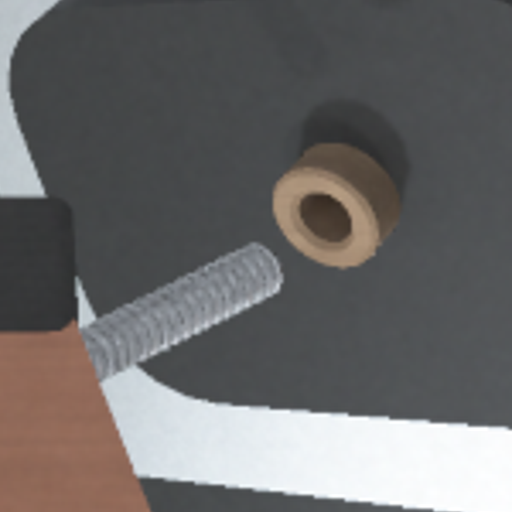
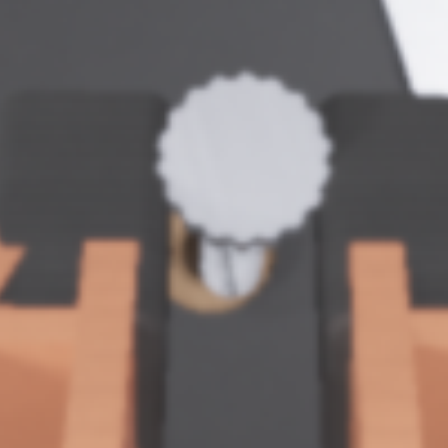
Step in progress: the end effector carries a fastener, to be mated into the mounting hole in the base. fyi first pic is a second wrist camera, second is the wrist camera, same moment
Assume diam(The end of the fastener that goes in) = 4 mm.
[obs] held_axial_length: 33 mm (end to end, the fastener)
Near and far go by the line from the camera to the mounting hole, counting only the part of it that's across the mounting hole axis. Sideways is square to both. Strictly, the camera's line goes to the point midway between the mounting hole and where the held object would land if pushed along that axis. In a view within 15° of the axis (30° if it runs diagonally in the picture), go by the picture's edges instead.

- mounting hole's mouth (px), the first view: (322, 220)
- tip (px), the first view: (264, 267)
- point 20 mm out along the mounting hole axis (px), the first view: (182, 378)
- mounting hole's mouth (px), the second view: (210, 252)
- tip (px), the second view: (231, 270)
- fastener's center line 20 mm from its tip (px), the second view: (238, 207)
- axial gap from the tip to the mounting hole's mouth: 0.0096 m
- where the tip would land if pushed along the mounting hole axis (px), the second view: (246, 261)
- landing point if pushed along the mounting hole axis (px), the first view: (329, 194)
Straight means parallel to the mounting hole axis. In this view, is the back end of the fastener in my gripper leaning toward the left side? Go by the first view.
Yes
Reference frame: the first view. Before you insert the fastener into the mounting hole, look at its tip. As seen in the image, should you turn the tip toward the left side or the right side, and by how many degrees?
The left side, 17 degrees
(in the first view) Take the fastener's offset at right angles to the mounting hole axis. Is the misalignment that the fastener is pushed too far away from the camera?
No
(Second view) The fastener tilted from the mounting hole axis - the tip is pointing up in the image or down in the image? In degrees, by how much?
down, 15°
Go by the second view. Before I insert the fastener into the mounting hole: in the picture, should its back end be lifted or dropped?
Dropped
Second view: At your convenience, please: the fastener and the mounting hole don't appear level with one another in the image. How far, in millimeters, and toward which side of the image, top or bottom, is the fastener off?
Toward the bottom, 0.6 mm
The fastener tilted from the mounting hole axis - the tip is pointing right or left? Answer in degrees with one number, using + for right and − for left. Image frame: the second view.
-8
